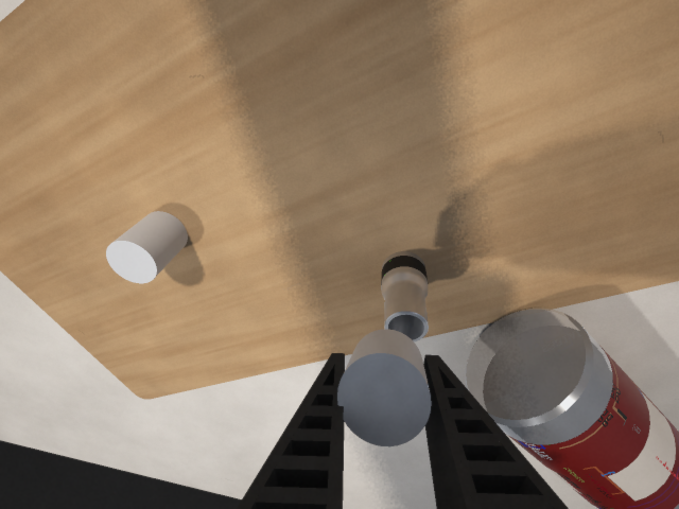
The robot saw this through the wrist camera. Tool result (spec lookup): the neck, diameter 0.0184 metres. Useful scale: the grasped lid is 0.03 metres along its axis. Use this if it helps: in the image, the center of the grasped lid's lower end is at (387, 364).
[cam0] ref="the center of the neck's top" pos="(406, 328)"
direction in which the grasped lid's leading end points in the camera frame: [0.17, 0.01, 0.99]
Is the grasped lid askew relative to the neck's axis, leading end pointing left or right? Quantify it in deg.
0 degrees
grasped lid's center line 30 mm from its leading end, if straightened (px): (385, 451)
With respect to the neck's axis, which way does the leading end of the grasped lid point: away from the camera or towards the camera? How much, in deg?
away, 33 degrees
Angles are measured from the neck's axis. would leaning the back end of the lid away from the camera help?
yes
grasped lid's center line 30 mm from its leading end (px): (383, 399)
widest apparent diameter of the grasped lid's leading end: 73 px
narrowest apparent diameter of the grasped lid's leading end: 68 px
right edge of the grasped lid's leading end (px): (423, 365)
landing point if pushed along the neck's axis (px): (387, 310)
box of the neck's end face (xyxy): [384, 311, 428, 343]
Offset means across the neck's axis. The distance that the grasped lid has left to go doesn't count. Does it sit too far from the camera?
No.
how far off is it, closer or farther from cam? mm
closer, 10 mm
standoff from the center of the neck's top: 28 mm
